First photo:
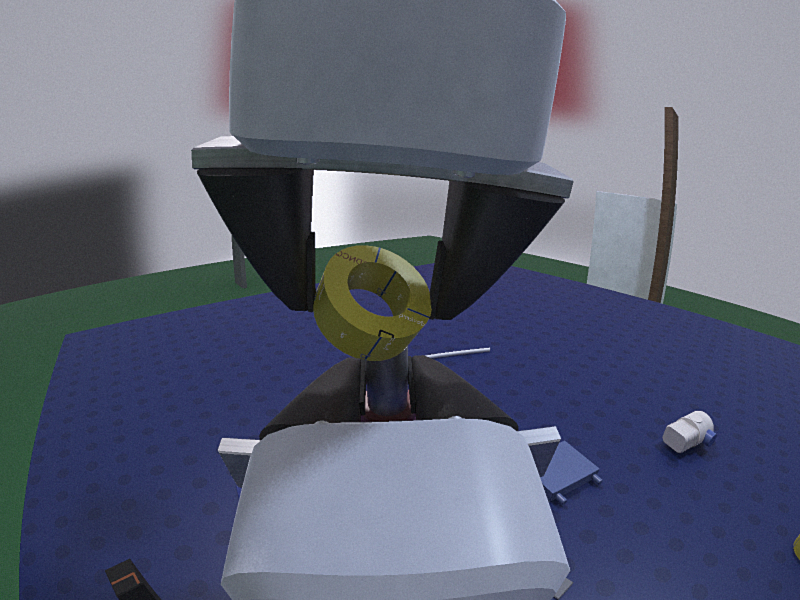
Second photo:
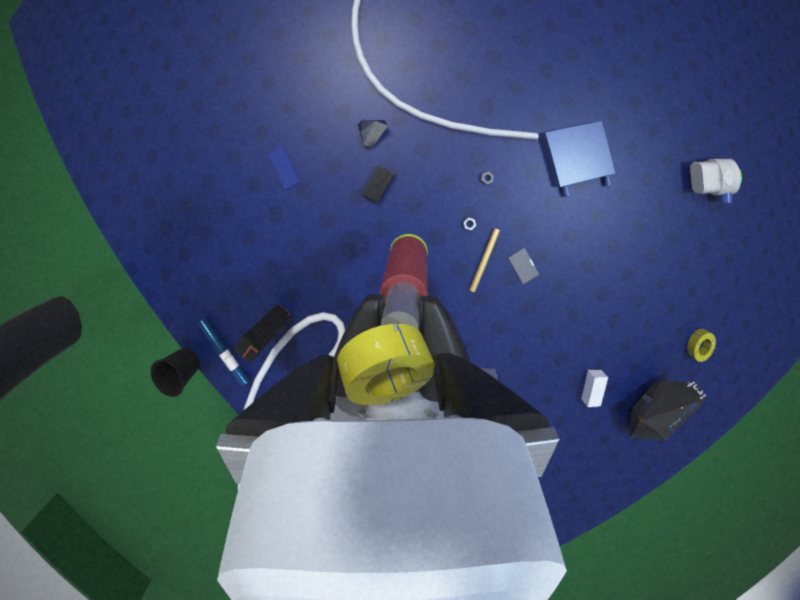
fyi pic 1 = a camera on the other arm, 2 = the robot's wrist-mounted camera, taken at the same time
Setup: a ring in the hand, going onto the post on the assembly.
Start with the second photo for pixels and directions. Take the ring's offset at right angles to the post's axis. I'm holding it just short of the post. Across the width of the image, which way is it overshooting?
To the left.
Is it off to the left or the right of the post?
left
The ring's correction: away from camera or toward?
Toward the camera.
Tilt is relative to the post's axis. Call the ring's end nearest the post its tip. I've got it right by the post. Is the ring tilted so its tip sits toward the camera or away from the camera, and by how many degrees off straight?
Tip toward the camera, 20°
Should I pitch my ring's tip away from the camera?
Yes.
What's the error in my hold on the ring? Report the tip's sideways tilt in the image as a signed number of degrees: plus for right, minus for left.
-25°
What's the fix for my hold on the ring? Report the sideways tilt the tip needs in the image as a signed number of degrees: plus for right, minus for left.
25°
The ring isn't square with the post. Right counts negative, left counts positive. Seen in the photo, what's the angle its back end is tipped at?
-25°
